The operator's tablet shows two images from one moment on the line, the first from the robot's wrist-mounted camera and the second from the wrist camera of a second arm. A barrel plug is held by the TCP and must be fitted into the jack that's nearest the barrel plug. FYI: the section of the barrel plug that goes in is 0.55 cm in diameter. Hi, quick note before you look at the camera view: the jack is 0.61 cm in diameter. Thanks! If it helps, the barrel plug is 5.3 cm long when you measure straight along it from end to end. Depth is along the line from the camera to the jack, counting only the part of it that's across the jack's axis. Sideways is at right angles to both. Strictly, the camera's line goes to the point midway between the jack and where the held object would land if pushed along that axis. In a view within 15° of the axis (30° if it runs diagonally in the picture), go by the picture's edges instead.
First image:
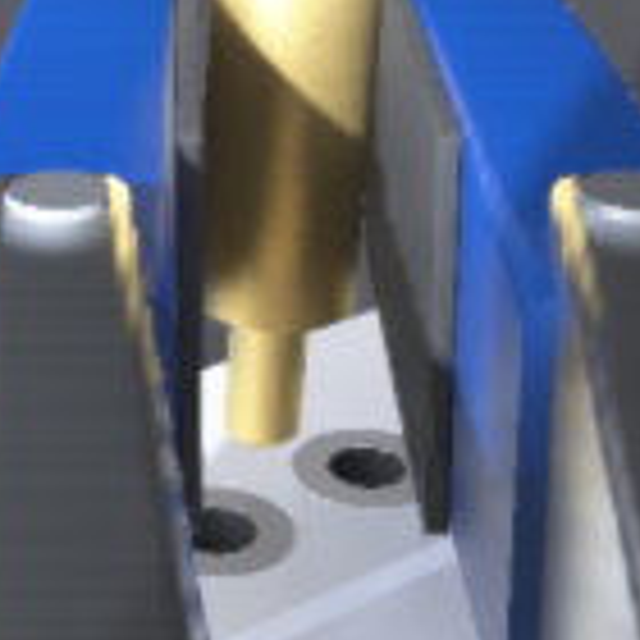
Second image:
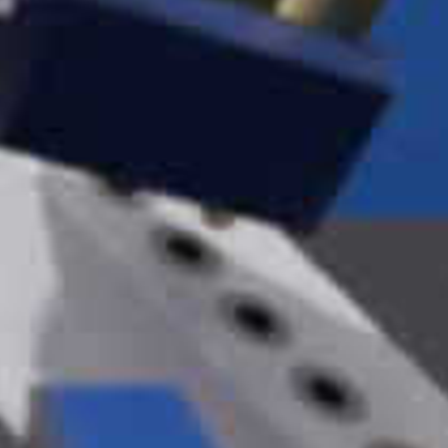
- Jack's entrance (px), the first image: [215, 531]
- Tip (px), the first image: [260, 434]
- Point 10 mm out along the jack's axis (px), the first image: [219, 406]
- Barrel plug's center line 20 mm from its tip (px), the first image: [282, 175]
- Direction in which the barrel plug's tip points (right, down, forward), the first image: [-0.06, 0.95, 0.30]
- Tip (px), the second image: [213, 221]
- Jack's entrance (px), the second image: [186, 250]
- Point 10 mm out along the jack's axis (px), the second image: [216, 194]
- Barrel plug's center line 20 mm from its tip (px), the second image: [276, 106]
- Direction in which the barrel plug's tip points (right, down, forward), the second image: [-0.31, 0.69, 0.65]
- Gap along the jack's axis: 7.6 mm
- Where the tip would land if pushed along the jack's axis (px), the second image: [191, 264]
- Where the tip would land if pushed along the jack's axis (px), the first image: [256, 528]
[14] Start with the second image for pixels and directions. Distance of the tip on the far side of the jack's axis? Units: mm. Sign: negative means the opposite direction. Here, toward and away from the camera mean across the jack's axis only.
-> -2.6
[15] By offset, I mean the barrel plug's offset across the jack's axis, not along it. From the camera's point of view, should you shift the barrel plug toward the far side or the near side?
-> The far side
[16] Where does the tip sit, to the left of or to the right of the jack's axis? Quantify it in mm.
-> 1.5 mm right
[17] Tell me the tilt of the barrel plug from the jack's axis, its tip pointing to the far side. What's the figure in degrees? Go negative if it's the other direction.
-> 2.3
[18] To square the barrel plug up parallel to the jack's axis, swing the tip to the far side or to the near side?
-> Near side
